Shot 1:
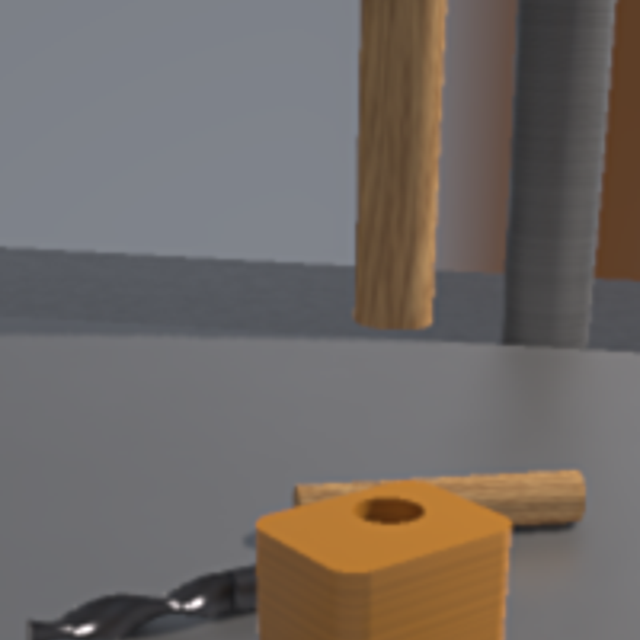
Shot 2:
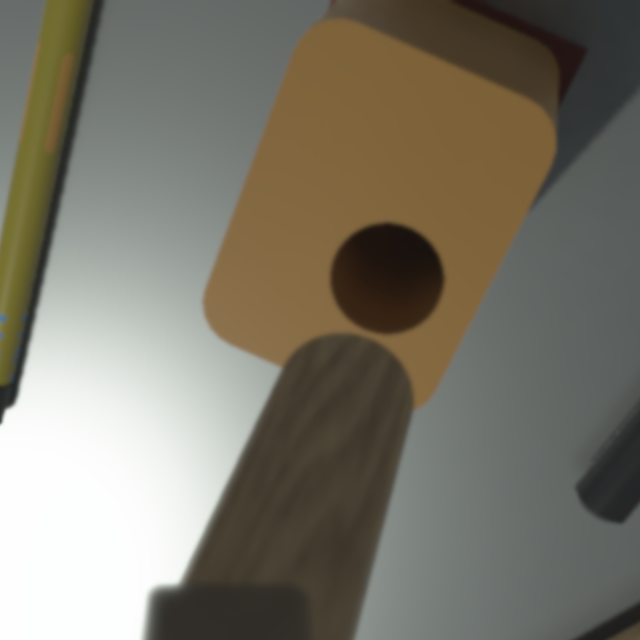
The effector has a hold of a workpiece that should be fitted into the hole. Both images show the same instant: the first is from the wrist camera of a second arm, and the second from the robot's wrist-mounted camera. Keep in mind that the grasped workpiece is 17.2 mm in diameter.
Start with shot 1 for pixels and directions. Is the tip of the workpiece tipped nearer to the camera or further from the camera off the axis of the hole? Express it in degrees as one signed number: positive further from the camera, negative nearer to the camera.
0
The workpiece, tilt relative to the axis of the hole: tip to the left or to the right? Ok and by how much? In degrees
1° left
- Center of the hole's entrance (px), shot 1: (388, 510)
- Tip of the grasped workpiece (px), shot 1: (392, 320)
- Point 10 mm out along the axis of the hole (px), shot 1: (389, 470)
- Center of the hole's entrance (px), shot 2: (386, 279)
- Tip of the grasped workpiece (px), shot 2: (344, 398)
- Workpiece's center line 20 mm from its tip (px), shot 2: (317, 472)
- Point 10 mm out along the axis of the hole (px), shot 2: (378, 302)
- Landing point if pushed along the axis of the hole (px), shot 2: (386, 280)
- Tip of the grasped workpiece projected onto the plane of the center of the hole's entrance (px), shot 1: (388, 510)
